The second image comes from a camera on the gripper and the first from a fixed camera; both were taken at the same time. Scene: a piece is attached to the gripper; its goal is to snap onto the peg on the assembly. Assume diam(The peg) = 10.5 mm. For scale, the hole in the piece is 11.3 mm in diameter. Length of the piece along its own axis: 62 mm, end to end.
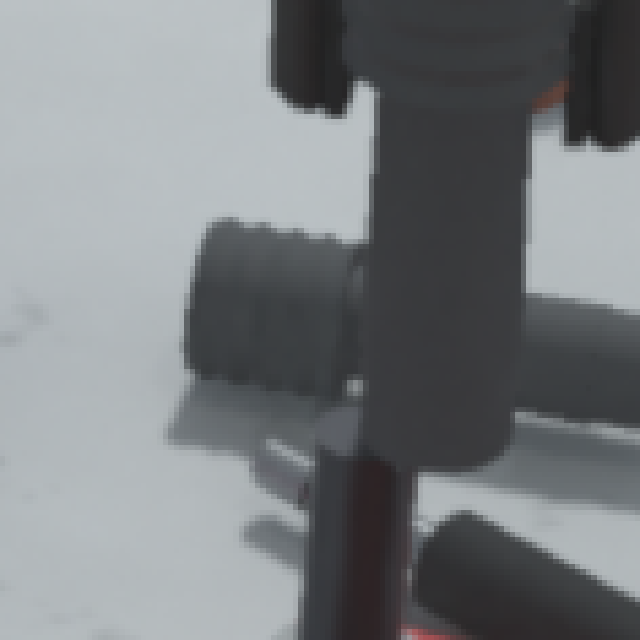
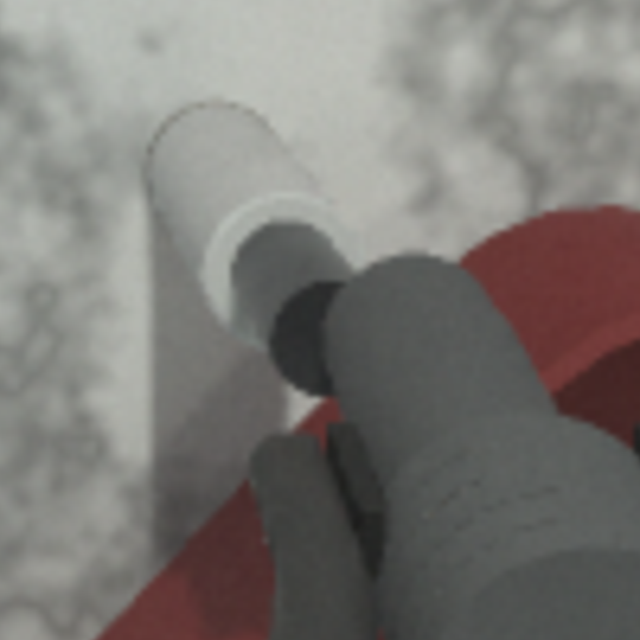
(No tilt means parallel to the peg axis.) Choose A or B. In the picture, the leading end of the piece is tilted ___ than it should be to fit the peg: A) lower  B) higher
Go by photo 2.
B
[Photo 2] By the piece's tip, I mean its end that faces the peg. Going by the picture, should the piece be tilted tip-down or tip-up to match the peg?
tip-down
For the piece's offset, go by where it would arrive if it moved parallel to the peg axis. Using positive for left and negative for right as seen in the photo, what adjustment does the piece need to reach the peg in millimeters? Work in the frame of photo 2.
+6.4 mm
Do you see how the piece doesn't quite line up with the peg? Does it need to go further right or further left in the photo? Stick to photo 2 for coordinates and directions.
It needs to go further left.
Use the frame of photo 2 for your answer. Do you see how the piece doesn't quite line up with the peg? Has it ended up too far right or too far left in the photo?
It's ended up too far right.
